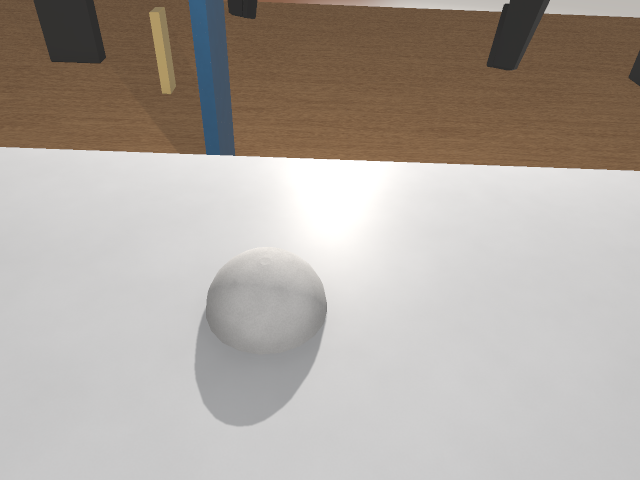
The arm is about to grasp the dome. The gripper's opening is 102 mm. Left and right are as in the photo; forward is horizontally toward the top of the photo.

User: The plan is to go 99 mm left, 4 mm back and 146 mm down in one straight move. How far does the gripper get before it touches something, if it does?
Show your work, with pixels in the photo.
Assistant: Path of the gripper's tip: (357, 40) to (158, 307)
Height above the table: 147 mm to 0 mm
After 150 mm, a finger hits the dome at (263, 311).
Answer: About 150 mm
